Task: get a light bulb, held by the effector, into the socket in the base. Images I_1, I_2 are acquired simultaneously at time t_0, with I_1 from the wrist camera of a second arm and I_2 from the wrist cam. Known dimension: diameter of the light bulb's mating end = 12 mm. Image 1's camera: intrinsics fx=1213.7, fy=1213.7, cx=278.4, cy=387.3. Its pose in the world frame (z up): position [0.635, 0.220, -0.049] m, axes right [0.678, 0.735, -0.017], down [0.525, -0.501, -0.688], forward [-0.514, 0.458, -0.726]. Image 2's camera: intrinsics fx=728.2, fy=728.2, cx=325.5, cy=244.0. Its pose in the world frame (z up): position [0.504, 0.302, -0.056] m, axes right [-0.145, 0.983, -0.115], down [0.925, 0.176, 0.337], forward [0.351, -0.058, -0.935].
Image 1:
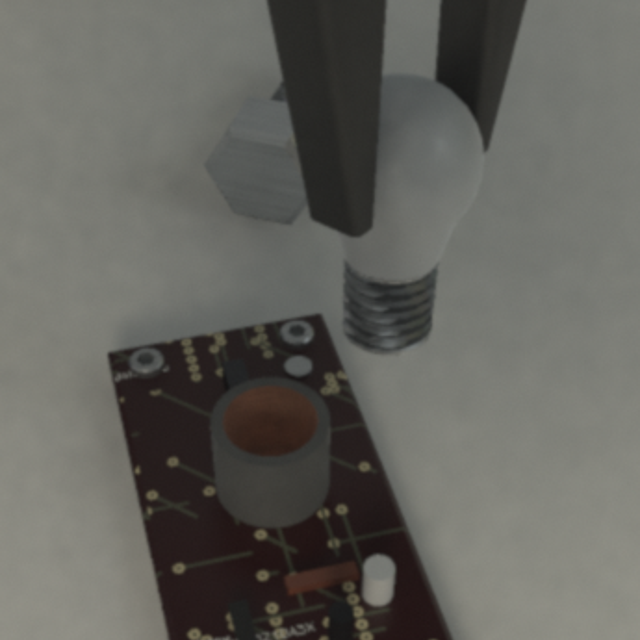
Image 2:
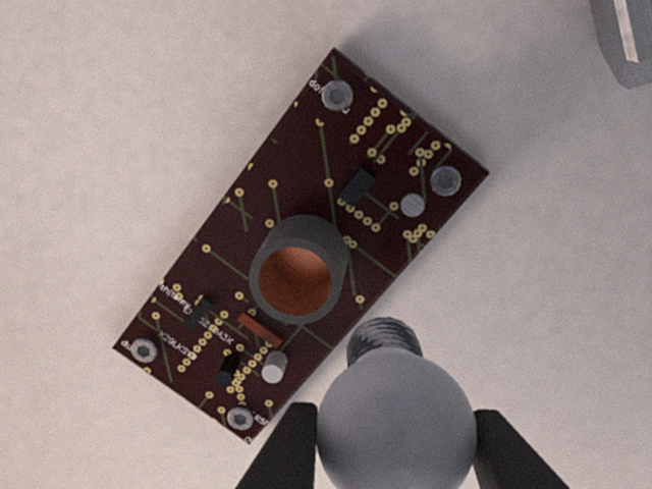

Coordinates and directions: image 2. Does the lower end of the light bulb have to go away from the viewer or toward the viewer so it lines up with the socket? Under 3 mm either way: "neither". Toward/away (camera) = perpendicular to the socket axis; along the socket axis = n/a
Toward

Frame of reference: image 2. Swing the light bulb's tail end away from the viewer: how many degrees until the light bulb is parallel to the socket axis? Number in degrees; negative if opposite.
4.9

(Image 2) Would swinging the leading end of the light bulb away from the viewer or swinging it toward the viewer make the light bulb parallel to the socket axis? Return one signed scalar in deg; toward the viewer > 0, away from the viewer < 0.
4.9
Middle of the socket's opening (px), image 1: (270, 420)
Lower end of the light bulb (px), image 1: (386, 329)
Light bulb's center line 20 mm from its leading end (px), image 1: (395, 197)
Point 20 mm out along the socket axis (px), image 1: (266, 309)
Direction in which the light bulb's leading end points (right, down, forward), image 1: [0.01, 0.77, 0.64]
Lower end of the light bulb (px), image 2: (383, 350)
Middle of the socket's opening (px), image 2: (294, 282)
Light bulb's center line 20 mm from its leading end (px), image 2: (392, 413)
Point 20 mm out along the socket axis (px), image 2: (273, 335)
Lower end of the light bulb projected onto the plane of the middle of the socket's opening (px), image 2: (385, 325)
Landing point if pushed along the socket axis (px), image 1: (383, 377)
